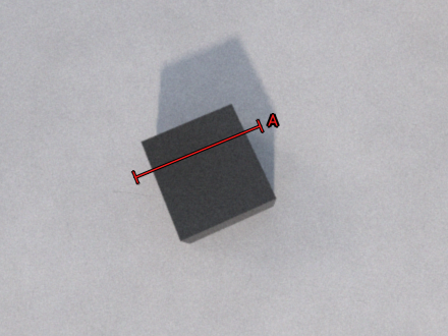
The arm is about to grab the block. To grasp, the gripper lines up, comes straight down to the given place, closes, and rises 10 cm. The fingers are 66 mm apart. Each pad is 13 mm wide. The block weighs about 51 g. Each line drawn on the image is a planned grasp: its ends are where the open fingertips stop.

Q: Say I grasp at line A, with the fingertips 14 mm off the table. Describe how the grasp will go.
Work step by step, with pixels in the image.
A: Open fingertips: (135, 177) and (260, 126)
Way in: clear.
The fingers overlap it by 11 mm from their tips.
Width at the pads: 45 mm
Once gripped, the pads press on it head-on.
Weight: about 51 g
Center of mass: (210, 175), 13 mm horizontally from the middle of where it's gripped
The pads can hold that.
Answer: It's held firmly, and lifts cleanly.
